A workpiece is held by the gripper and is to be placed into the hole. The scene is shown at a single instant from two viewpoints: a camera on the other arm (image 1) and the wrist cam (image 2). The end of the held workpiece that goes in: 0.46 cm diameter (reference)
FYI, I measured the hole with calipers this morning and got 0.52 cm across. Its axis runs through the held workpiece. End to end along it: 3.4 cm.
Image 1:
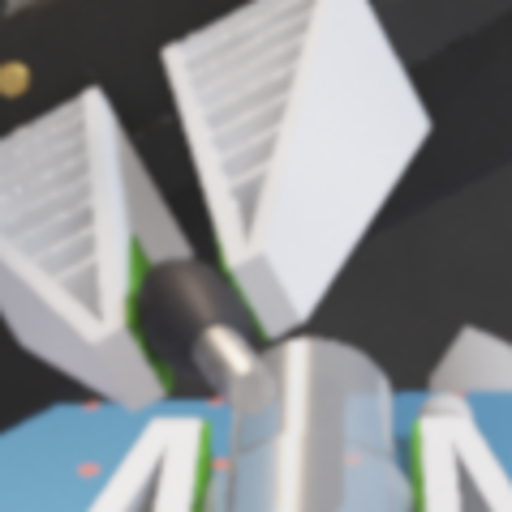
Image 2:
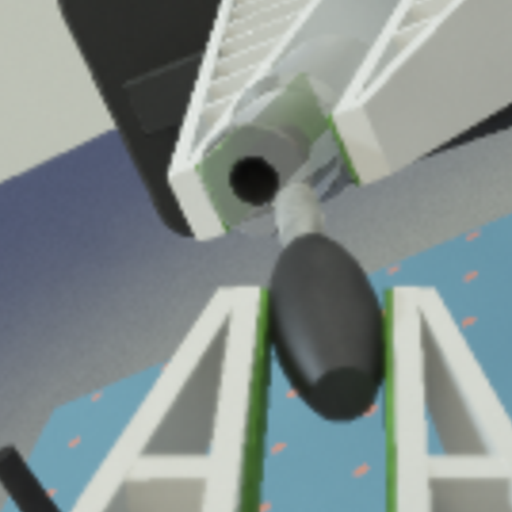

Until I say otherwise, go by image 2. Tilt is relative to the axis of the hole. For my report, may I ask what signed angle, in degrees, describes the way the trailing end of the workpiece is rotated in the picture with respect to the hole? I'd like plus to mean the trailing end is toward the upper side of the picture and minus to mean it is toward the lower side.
-7.6°
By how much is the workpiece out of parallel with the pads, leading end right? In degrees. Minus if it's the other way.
-8.9
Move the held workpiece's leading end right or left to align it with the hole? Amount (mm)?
5.8 mm left
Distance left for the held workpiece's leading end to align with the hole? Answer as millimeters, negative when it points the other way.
5.8
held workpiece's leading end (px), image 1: (251, 392)
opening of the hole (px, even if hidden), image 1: (312, 400)
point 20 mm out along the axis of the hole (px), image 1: (316, 268)
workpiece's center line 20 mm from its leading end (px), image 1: (199, 325)
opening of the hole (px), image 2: (254, 181)
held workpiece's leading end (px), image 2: (295, 200)
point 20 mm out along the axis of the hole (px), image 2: (185, 251)
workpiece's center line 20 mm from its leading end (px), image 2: (321, 303)
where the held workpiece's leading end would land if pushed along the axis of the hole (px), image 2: (307, 186)
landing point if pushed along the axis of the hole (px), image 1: (249, 424)
